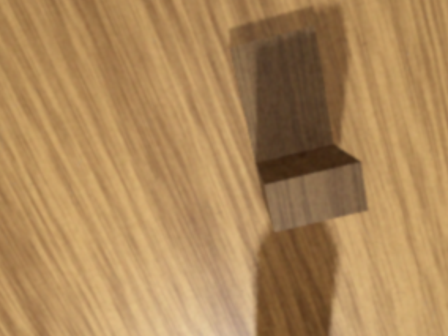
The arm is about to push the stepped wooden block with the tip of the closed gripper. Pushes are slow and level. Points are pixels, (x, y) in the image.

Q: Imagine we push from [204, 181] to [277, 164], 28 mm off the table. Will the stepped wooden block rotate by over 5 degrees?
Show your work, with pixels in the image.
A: In the image, it goes mostly right.
The center of mass is at [298, 158].
The push's line passes through the center of mass.
Pushing right, through the center of mass, slides it with almost no turn.
Answer: No
